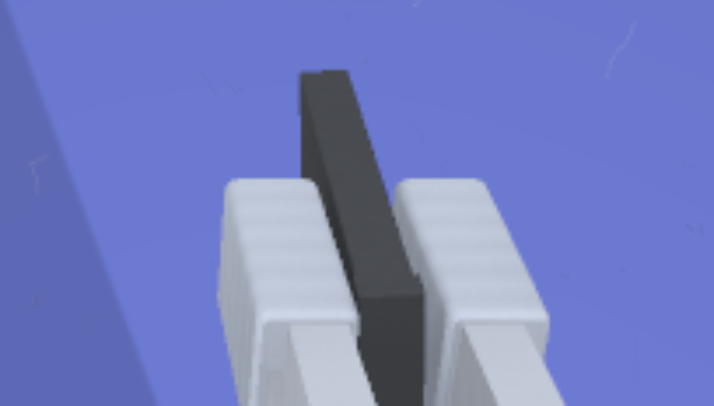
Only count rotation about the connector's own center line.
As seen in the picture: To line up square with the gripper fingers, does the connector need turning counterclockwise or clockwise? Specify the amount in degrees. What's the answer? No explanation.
6° clockwise

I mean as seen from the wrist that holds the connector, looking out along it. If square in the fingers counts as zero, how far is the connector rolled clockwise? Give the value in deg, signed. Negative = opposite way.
-6

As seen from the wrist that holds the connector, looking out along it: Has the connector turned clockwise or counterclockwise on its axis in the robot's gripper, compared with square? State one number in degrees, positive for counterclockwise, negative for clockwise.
6

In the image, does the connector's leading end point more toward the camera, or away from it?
away

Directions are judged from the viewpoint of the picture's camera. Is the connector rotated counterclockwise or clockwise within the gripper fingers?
counterclockwise
